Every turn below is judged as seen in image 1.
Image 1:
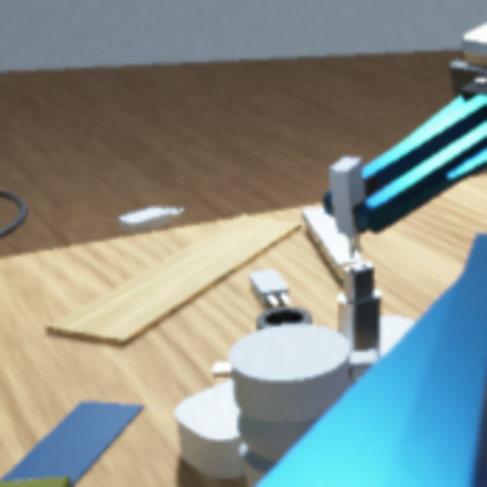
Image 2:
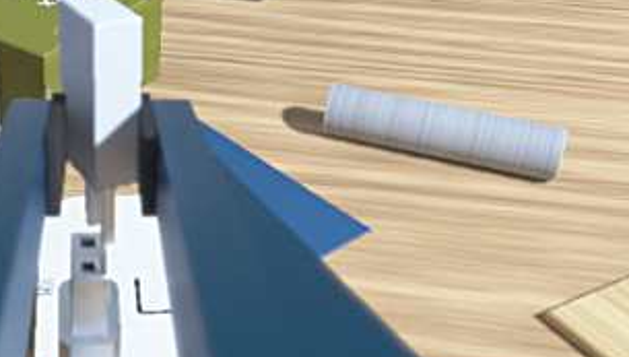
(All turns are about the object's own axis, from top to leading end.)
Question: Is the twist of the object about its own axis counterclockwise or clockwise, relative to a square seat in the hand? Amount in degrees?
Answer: counterclockwise, 25 deg
